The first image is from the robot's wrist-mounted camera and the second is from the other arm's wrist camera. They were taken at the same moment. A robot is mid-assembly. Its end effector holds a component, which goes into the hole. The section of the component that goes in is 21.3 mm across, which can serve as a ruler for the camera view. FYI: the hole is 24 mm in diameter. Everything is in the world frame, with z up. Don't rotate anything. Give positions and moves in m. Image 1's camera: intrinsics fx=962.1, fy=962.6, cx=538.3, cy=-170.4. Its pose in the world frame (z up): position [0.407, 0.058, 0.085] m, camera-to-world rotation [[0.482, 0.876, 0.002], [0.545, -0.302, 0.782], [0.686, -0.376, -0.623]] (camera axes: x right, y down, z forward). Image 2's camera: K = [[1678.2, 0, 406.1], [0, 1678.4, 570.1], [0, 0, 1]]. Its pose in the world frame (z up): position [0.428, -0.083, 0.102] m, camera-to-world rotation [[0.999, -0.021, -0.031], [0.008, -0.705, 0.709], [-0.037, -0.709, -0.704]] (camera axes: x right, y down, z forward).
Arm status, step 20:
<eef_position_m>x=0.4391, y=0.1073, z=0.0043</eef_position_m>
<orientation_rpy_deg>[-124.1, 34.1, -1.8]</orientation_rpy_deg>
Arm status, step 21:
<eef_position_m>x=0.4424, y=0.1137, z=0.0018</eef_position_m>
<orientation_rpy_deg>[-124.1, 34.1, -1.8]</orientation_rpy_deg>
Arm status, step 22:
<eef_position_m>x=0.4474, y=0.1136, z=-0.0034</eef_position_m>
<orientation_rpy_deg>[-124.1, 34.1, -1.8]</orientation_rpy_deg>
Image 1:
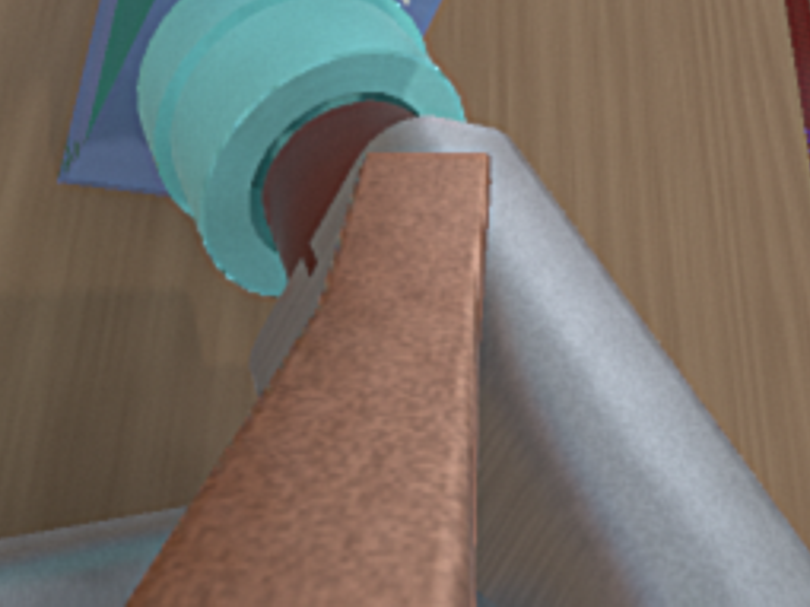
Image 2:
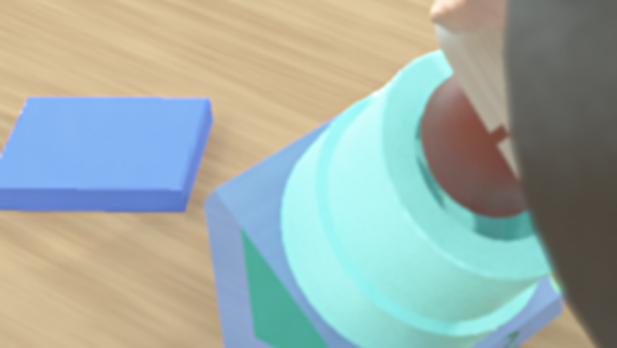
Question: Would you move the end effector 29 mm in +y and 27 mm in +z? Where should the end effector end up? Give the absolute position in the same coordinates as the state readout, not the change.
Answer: x=0.4474, y=0.1426, z=0.0236
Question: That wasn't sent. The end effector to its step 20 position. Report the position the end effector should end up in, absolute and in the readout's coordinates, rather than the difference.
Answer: x=0.4391, y=0.1073, z=0.0043
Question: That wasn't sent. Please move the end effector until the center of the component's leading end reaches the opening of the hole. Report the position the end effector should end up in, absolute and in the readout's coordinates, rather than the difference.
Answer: x=0.4485, y=0.1145, z=-0.0063
